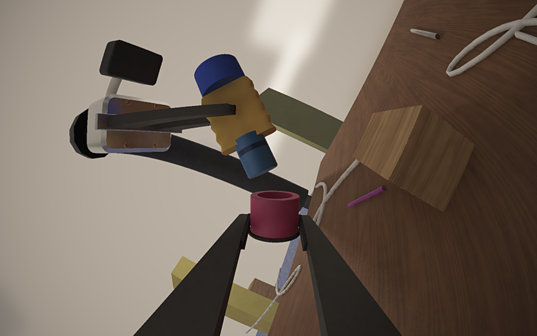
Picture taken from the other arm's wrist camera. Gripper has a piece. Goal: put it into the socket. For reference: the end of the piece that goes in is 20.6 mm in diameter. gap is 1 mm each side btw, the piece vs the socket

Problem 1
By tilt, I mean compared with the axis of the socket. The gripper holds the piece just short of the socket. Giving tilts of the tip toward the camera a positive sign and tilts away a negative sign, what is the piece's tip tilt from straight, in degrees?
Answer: +11°

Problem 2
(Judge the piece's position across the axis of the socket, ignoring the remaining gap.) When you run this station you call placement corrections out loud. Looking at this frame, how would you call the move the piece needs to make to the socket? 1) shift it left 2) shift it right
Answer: 2

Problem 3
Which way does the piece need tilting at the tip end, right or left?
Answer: Left

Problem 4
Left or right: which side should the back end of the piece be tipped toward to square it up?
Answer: Right

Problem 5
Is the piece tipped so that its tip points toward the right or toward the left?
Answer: Its tip points toward the right.
